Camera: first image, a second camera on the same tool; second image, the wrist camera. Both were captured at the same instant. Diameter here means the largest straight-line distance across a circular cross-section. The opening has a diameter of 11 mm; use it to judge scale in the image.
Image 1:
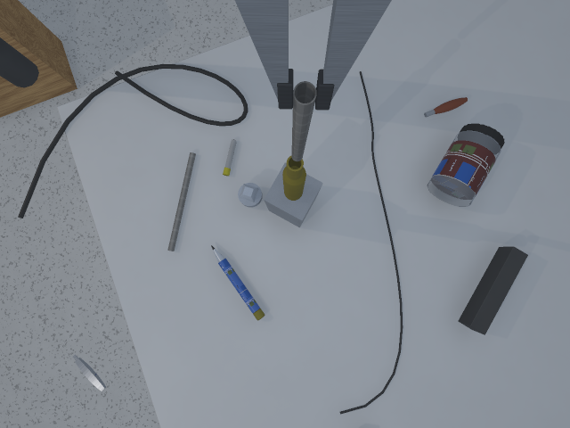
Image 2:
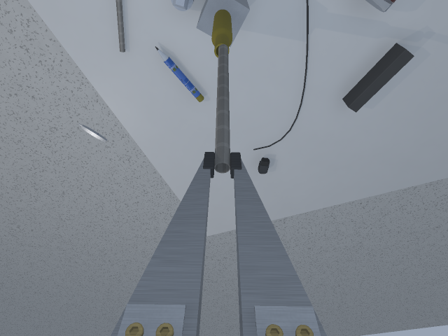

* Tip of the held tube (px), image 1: (297, 156)
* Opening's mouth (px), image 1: (295, 163)
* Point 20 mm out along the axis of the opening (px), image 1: (295, 156)
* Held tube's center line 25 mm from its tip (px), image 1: (297, 150)
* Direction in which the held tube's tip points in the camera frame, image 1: [0.02, 0.00, 1.00]
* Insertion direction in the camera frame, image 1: [0.01, 0.12, 0.99]
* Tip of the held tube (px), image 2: (223, 49)
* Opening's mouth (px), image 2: (221, 51)
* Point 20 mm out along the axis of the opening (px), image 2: (221, 58)
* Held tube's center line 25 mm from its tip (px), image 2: (223, 62)
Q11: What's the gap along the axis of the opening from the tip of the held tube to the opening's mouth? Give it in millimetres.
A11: Hard to tell from this far: about 0 to 15 mm. A closer look would settle it.
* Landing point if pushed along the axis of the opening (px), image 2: (223, 46)
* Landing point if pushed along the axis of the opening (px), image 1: (297, 158)
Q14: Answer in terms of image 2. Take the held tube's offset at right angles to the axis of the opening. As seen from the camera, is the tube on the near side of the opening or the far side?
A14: near
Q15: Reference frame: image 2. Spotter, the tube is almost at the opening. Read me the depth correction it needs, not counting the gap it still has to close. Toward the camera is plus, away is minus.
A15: -4.1 mm
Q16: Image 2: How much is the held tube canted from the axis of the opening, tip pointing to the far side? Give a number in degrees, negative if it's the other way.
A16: -7.1
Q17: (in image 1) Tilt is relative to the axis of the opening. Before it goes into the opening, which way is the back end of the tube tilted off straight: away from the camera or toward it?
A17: The back end is tilted 7.1° toward the camera.
